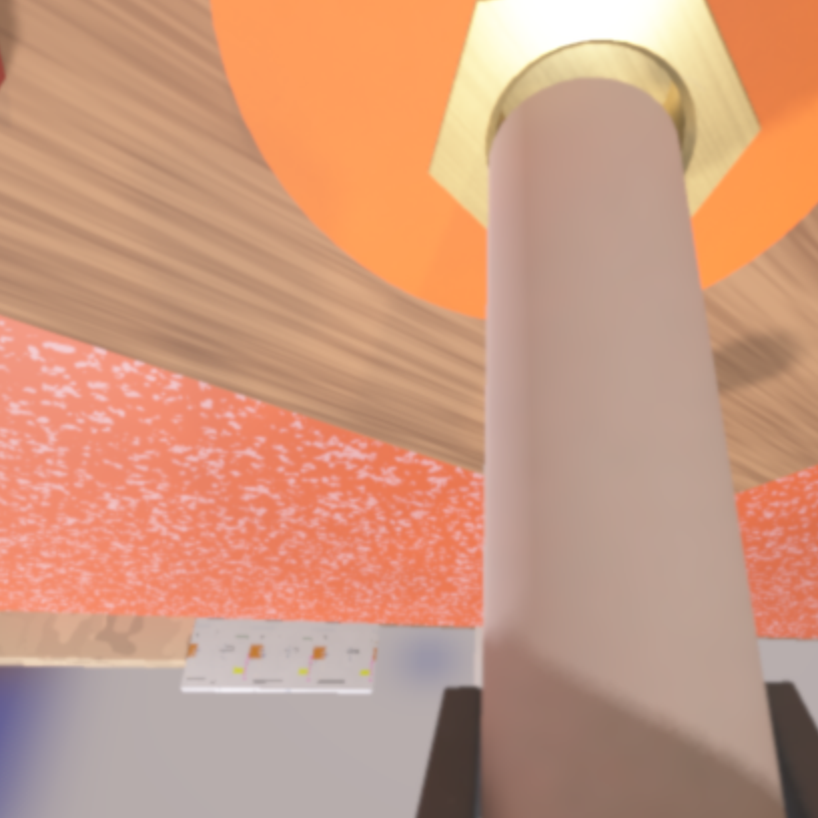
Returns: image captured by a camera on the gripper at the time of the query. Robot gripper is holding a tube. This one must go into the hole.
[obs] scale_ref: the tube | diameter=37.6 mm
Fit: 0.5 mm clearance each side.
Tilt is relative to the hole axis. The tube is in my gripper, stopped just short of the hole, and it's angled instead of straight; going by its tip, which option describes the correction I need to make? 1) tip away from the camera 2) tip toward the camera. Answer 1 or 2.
1
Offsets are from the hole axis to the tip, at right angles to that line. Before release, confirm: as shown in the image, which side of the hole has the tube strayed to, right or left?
Left
